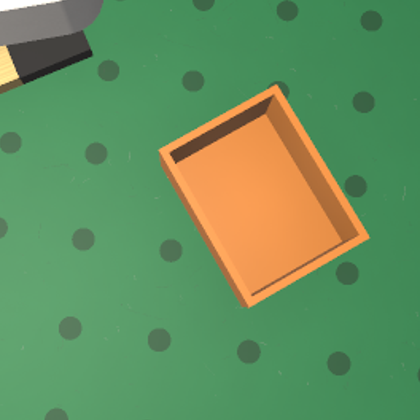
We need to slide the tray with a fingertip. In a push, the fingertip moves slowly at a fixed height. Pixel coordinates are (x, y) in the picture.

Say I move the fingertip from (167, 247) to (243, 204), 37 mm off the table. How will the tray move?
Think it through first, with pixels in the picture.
In the picture, it goes mostly right.
The center of mass is at (258, 200). Projected to the push's height, it's at (262, 195).
The push's line passes through the center of mass.
Pushing right, through the center of mass, slides it with almost no turn.
Answer: It slides along with almost no turn.
